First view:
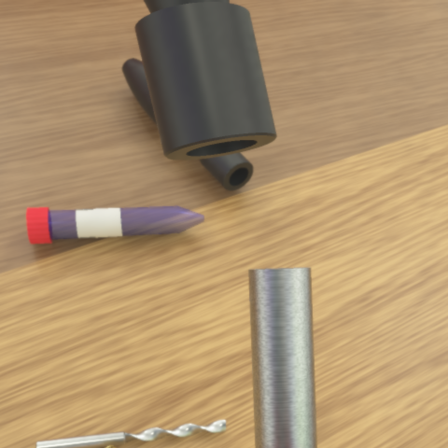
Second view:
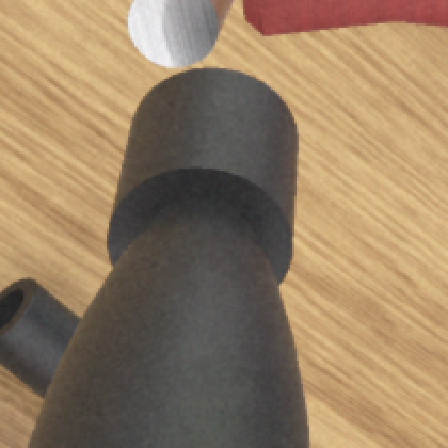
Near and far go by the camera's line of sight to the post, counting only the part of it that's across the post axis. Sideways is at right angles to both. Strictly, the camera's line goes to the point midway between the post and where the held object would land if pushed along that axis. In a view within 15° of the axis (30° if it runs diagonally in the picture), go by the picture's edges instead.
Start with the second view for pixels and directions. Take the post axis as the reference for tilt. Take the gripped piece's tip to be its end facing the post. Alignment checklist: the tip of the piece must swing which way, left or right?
right
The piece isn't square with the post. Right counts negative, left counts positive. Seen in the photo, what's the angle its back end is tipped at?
-7°
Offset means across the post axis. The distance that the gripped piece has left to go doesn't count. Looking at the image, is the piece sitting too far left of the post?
No
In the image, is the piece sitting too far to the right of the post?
Yes
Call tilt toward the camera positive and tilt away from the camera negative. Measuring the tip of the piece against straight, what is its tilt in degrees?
+8°
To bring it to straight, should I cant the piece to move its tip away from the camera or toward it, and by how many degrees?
Tip away from the camera, 8°
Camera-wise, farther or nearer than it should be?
Farther
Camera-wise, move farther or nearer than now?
Nearer
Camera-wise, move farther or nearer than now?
Nearer
